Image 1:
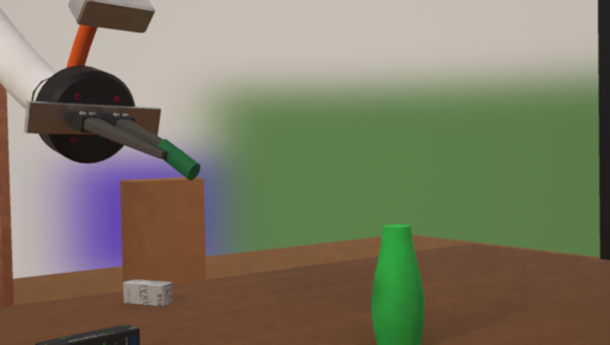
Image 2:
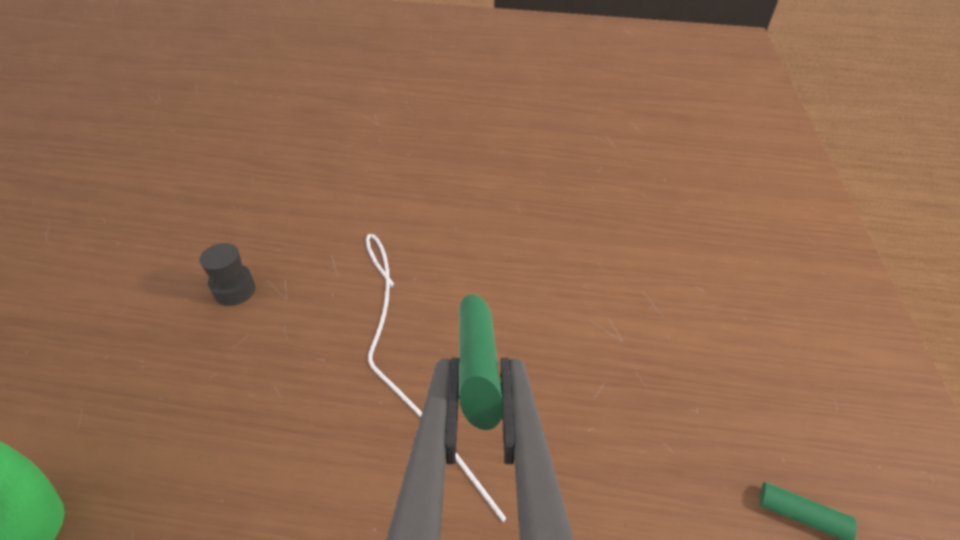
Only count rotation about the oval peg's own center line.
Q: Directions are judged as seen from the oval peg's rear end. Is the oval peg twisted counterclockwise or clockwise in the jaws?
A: counterclockwise
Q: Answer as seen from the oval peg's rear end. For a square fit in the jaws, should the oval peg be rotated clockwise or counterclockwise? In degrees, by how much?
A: clockwise, 15°
